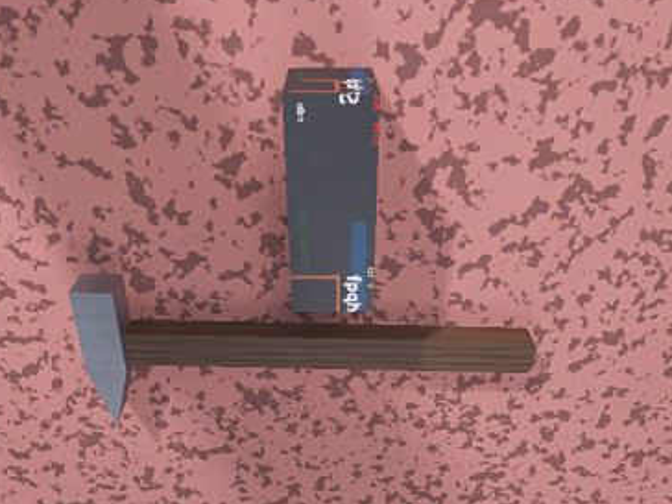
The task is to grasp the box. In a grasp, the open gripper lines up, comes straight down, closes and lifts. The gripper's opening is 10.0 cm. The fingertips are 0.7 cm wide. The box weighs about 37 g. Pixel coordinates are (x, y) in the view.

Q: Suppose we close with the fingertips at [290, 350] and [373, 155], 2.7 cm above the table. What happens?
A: A finger hits the box on the way in.
